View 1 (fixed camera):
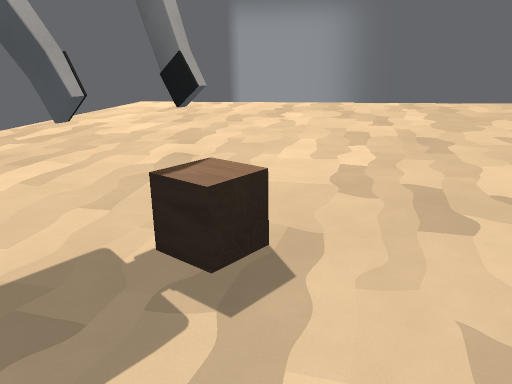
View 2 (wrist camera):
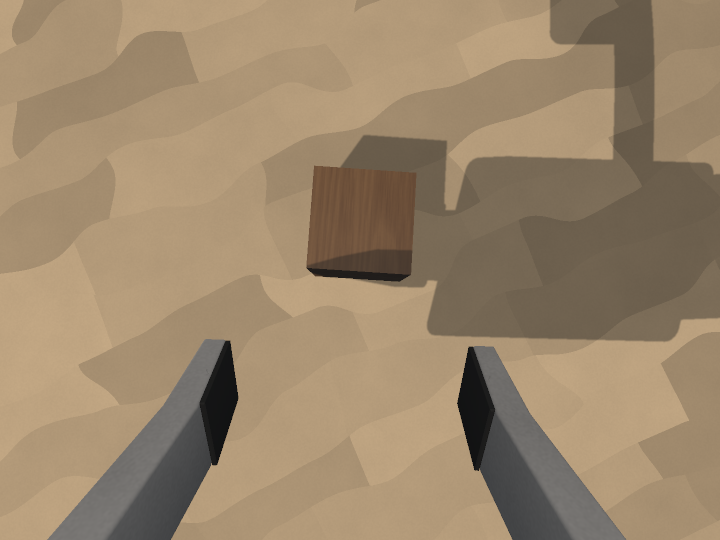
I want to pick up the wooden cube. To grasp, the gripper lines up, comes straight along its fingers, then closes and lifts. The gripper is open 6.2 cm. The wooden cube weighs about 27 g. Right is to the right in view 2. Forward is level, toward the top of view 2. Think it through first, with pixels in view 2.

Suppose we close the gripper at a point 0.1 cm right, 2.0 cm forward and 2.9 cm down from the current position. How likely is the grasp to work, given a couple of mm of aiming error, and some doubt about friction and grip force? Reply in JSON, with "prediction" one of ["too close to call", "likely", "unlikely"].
Open fingertips: (260, 298) and (441, 303)
Their height above the table: 3.2 cm
Way in: clear.
Between the pads: nothing. They close 0.3 cm short of it.
Answer: {"prediction": "unlikely"}
